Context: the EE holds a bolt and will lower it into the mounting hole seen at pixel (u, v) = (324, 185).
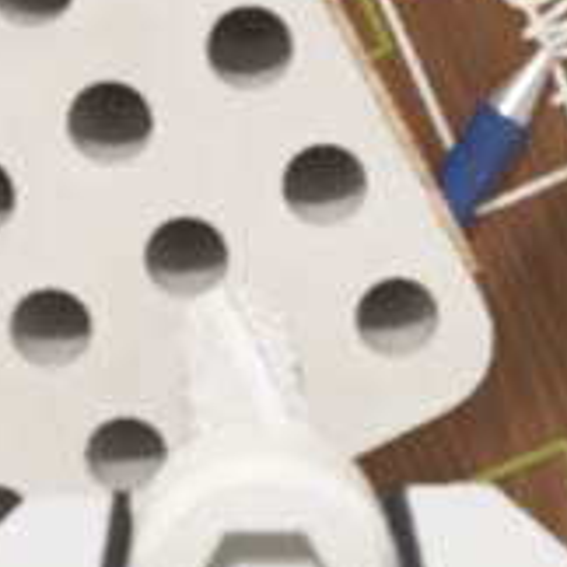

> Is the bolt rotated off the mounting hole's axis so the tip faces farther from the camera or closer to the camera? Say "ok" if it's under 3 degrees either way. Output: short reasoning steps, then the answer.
If it were straight, the bolt would be seen about 20° from end-on
It's seen about 13° from end-on
Its tail end leans 20 - 13 = 7° closer to the camera, so its tip points farther from the camera
Final answer: farther
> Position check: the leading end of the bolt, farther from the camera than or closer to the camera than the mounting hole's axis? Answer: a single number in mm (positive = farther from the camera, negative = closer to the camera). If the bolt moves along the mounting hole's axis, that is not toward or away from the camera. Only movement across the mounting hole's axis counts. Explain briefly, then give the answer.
Tip at [234, 334], mounting hole at [324, 185]
Gap along the axis ≈ 44.9 mm
Pushed straight in, it lands at [234, 228]
Its miss has a component of 33.7 px farther from the camera
Scale that way ≈ 6.62 px/mm
Offset = 33.7 / 6.62 = 5.1 mm
Final answer: +5.1
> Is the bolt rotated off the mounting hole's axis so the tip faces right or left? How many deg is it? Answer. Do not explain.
left, 2 degrees
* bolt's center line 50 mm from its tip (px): [249, 468]
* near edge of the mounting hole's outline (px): [320, 143]
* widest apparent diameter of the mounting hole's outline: 87 px
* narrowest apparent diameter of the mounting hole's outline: 84 px
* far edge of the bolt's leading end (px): [239, 382]
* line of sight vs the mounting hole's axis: 15 degrees
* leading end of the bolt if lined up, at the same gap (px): [346, 281]
